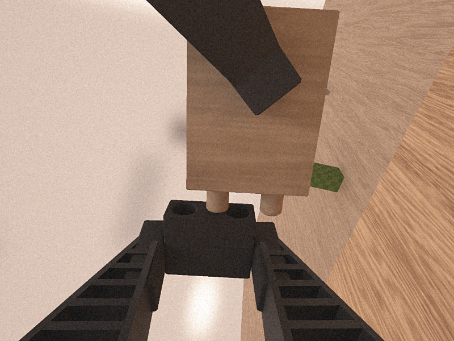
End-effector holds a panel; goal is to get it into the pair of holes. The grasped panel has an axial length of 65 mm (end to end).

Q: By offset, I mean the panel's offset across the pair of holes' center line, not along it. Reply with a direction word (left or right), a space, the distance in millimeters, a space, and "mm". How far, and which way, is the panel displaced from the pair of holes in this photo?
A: right 12 mm
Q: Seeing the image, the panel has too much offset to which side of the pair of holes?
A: The right
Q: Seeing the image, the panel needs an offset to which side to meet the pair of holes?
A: The left
